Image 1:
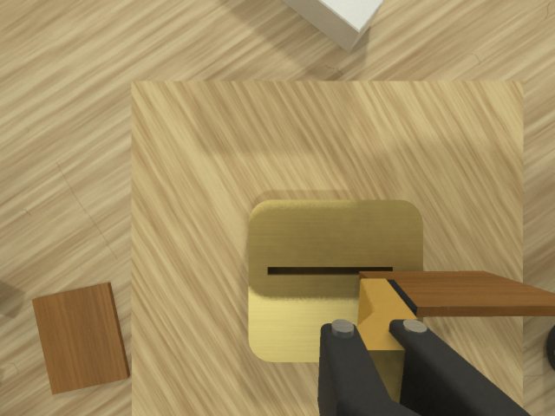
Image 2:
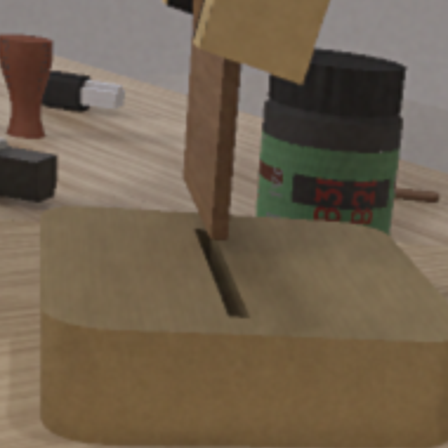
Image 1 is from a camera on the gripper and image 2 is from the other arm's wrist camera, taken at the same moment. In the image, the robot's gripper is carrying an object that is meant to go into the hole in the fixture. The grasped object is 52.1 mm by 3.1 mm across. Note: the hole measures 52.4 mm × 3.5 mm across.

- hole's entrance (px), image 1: (330, 271)
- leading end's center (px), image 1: (421, 274)
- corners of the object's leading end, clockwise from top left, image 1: (358, 271), (483, 270), (483, 278), (358, 278)
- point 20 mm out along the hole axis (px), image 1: (341, 283)
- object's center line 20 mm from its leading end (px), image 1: (451, 288)
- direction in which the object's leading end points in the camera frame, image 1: [-0.02, -0.02, 1.00]
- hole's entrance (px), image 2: (219, 269)
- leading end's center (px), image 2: (203, 207)
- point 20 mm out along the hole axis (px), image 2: (226, 152)
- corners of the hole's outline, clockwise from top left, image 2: (193, 228), (211, 229), (250, 318), (228, 317)
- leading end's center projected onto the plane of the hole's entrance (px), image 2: (202, 214)
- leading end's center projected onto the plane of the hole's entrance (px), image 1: (419, 274)

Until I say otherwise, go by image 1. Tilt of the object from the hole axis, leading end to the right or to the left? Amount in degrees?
1° left

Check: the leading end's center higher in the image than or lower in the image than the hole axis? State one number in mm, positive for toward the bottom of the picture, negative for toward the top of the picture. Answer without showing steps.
1

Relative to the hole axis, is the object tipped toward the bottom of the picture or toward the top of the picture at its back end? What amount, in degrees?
1° down

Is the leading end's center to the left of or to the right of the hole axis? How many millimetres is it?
38 mm right

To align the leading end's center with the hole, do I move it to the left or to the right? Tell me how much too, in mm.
38 mm left
